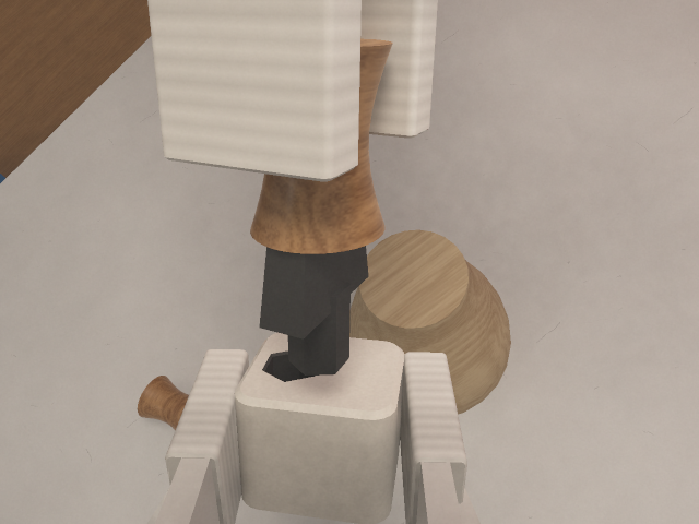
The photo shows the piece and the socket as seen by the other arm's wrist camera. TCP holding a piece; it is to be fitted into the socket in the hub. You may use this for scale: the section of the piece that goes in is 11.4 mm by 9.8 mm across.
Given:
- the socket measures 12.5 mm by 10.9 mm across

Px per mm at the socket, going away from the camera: 2.5
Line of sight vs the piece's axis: 57°
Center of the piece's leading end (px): [319, 361]
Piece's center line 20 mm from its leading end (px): [318, 263]
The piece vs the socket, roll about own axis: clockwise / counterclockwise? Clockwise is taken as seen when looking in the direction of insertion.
Clockwise
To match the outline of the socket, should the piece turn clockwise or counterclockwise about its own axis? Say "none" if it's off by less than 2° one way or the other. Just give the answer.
Counterclockwise
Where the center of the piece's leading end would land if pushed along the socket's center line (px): [319, 411]
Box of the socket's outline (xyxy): [265, 350, 319, 379]
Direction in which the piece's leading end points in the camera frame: [-0.02, 0.92, 0.40]
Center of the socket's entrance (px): [292, 364]
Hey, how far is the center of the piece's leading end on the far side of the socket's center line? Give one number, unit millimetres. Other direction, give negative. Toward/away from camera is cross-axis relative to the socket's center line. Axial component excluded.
-17.1
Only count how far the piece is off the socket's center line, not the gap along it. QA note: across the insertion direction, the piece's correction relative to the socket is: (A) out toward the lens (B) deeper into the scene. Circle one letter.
B
